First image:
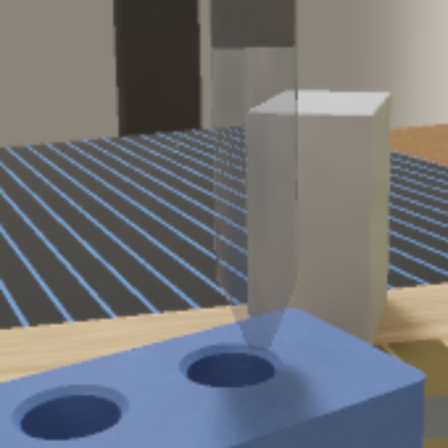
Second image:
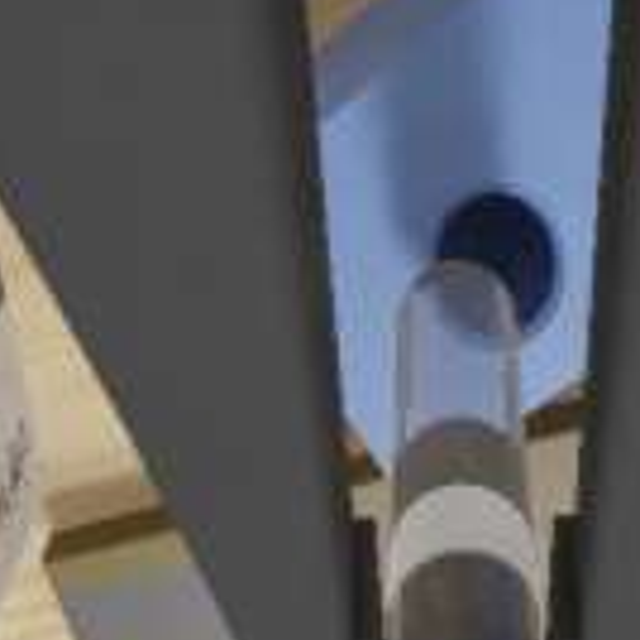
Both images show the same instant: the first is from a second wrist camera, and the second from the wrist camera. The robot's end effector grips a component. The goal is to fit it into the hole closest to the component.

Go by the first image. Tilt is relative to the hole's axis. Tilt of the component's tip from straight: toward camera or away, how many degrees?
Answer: Toward, 5°
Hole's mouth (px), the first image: (230, 364)
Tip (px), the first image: (259, 347)
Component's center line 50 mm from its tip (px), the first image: (253, 50)
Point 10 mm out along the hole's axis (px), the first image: (229, 308)
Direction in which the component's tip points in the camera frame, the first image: [0.02, 0.99, 0.10]
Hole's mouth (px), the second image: (494, 270)
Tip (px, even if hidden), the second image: (455, 283)
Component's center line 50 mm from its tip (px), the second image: (460, 488)
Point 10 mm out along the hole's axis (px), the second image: (496, 296)
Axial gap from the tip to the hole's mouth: 2.6 mm
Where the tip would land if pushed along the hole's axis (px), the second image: (455, 277)
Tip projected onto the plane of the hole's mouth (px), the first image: (259, 362)
